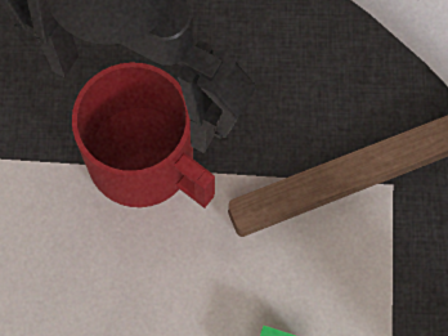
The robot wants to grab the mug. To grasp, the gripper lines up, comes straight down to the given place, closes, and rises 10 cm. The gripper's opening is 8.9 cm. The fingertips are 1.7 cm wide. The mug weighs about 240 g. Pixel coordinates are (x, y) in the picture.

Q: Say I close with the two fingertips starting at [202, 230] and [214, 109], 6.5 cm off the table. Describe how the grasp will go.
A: It's held firmly, and lifts cleanly.
